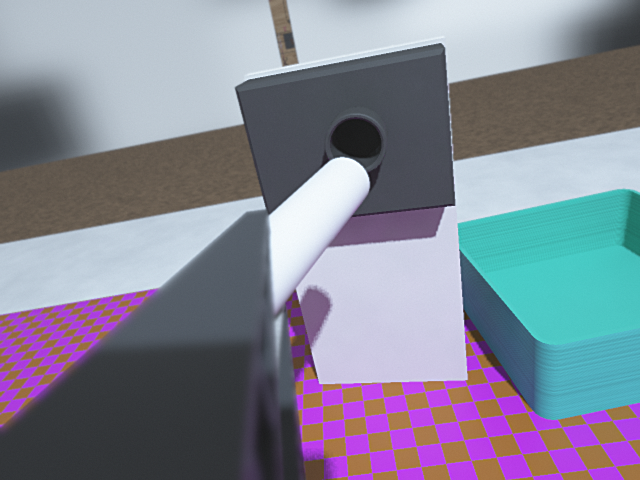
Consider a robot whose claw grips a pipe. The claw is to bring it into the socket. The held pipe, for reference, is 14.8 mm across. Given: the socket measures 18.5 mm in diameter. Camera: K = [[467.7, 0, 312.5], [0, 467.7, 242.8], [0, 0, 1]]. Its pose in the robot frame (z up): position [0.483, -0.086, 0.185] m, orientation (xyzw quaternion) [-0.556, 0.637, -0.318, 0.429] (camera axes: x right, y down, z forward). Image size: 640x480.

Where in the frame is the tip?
(344, 182)
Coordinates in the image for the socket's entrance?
(355, 145)
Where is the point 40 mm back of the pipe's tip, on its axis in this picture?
(284, 248)
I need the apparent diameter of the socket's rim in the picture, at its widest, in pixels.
52 px
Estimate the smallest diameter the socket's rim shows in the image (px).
51 px
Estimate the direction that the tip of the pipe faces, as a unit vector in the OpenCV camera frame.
[0.39, -0.46, 0.80]
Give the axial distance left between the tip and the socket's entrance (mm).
36.7 mm
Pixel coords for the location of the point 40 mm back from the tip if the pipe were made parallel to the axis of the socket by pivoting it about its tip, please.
(324, 247)
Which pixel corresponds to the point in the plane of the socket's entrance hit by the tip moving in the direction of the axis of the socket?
(355, 146)
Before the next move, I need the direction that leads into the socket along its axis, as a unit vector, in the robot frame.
[0.98, -0.18, 0.00]
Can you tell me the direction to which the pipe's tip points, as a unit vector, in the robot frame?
[0.91, -0.40, -0.01]
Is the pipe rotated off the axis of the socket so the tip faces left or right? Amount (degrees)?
right, 12°
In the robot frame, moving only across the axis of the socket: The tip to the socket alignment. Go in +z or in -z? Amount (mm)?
+z, 0.4 mm
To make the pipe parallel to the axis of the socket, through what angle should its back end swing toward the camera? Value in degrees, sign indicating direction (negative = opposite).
+5
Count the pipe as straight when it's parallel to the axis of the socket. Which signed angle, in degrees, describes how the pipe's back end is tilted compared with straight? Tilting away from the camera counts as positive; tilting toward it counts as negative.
+5°
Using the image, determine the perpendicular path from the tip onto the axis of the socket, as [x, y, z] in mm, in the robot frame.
[0.0, 0.0, 0.4]
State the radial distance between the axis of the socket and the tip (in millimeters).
0.4 mm
